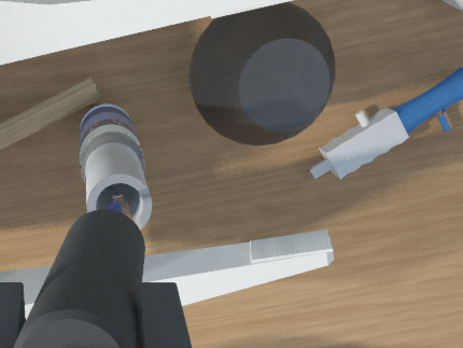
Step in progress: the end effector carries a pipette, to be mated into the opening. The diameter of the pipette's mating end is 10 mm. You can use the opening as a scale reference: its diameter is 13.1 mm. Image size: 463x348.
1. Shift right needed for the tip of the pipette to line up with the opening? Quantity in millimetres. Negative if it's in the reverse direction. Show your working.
Leading end at [117, 203], opening at [119, 206]
Gap along the axis ≈ 3.4 mm
Pushed straight in, it lands at [116, 200]
Its miss has a component of 1.9 px left
Scale that way ≈ 3.61 px/mm
Offset = 1.9 / 3.61 = 0.5 mm
=> 0.5

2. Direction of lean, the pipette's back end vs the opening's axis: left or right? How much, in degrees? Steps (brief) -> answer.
Leading end at [117, 203]
50 mm back along its center line: [103, 254]
If it were straight, that would be at [127, 265]
The difference has a component of 21.8 px left
At about 4.69 px/mm, that's 21.8 / 4.69 = 4.6 mm
Its back end leans asin(4.6 / 50) = 5° that way, so its leading end points right
=> left, 5°

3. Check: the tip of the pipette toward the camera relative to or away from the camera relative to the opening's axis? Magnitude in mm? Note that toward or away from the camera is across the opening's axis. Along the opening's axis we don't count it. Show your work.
Leading end at [117, 203], opening at [119, 206]
Gap along the axis ≈ 3.4 mm
Pushed straight in, it lands at [116, 200]
Its miss has a component of 5.9 px toward the camera
Scale that way ≈ 3.5 px/mm
Offset = 5.9 / 3.5 = 1.7 mm
=> toward, 1.7 mm

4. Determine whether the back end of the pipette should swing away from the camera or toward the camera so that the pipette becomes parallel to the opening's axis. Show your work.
Leading end at [117, 203]
50 mm back along its center line: [103, 254]
If it were straight, that would be at [127, 265]
The difference has a component of 14.1 px toward the camera
At about 4.43 px/mm, that's 14.1 / 4.43 = 3.2 mm
Its back end leans asin(3.2 / 50) = 4° that way, so its leading end points away from the camera
=> away

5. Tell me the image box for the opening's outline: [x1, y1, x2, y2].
[96, 183, 142, 228]

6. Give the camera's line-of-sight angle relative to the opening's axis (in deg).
15°

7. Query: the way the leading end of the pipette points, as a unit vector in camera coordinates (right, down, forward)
[0.10, -0.32, 0.94]

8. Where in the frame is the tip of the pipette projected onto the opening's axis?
[120, 209]
